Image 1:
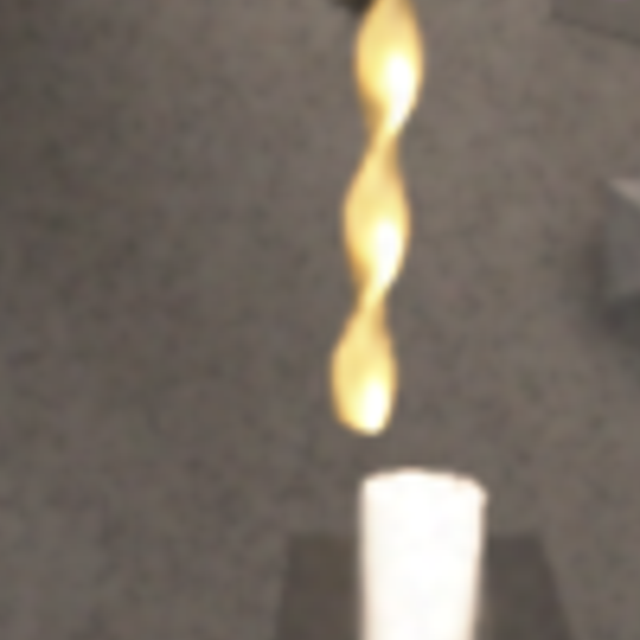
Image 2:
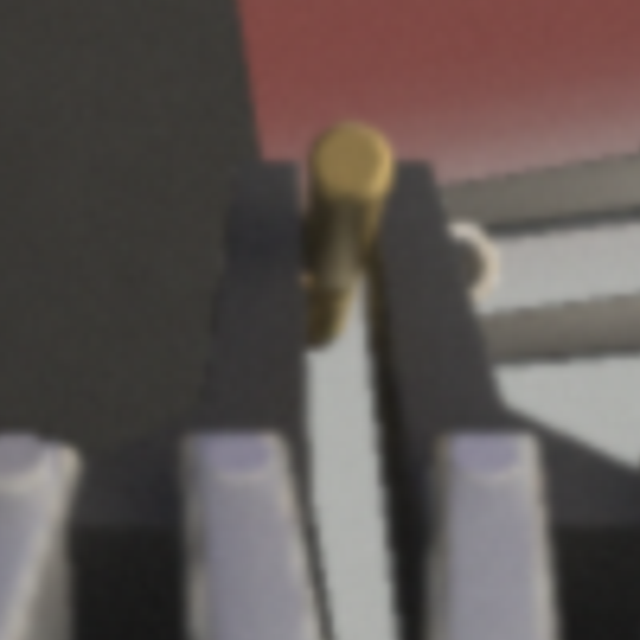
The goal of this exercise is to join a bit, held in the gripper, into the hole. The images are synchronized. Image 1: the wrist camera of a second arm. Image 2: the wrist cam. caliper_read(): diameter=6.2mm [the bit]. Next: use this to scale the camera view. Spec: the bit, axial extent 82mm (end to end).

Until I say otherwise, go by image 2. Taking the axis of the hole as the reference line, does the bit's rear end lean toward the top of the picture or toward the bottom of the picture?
up
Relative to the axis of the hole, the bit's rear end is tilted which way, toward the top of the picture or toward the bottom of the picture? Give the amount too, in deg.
2° up
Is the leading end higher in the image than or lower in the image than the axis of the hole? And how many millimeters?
8.5 mm lower
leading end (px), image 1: (359, 422)
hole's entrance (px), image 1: (422, 485)
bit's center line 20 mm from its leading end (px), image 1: (375, 224)
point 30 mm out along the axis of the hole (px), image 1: (438, 150)
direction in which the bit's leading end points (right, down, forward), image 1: [-0.08, 0.98, 0.20]
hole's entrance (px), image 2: (455, 265)
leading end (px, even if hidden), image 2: (318, 330)
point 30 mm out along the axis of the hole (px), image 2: (490, 222)
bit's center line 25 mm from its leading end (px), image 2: (325, 294)
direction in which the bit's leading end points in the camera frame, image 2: [0.00, 0.24, 0.97]
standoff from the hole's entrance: 2.6 mm
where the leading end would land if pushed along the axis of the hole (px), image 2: (317, 333)
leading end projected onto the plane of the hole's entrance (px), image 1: (358, 447)
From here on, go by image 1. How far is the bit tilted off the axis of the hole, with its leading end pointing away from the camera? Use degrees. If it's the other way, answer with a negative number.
-1
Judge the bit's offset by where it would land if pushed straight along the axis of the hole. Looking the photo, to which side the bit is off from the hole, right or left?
Left
